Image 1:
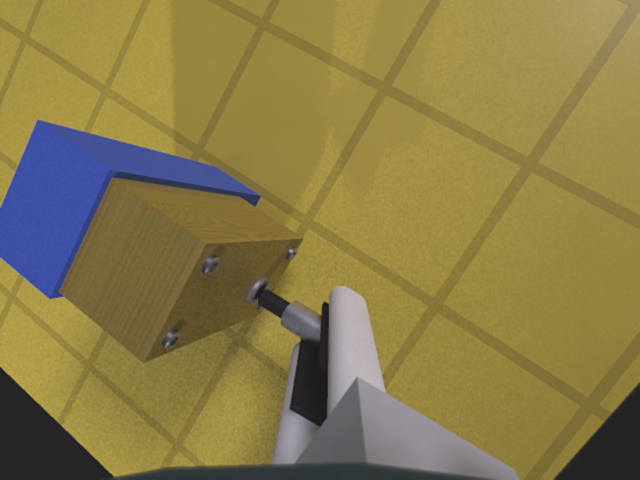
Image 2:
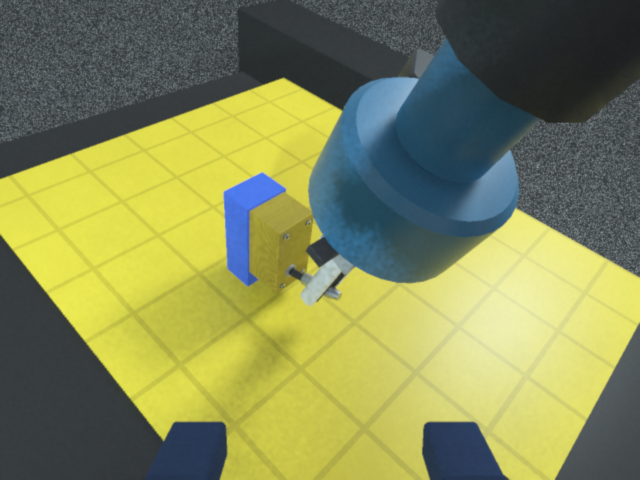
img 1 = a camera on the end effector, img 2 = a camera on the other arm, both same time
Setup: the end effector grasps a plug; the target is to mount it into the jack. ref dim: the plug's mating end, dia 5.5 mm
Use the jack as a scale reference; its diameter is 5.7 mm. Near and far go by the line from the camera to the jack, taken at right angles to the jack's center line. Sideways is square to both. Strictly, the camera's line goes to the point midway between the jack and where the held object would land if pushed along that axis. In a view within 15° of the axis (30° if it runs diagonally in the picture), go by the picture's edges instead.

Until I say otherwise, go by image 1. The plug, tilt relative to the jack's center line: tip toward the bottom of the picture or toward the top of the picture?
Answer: down

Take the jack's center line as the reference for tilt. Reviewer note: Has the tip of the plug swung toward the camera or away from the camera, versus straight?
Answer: The tip has swung 10° away from the camera.

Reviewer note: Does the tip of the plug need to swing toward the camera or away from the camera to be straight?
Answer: The tip needs to swing 10° toward the camera.

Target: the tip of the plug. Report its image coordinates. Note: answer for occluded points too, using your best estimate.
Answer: (262, 296)

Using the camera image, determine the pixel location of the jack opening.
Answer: (259, 292)

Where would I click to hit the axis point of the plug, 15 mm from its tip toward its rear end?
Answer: (300, 319)

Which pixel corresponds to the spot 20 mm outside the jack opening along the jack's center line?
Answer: (311, 328)

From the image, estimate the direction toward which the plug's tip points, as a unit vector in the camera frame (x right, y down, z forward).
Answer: [-0.81, -0.42, 0.40]

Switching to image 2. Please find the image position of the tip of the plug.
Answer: (292, 272)

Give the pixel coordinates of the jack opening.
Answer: (291, 271)

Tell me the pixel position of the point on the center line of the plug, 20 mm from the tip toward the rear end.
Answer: (315, 284)

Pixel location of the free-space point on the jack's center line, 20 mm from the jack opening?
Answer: (311, 287)

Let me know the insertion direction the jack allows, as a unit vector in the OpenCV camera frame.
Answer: [-0.73, -0.53, 0.43]

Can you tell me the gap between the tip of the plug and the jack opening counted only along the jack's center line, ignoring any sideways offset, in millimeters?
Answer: 1.4

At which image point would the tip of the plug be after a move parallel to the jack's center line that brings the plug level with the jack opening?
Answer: (290, 271)

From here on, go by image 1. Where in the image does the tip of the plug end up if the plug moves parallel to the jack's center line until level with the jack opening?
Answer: (258, 293)
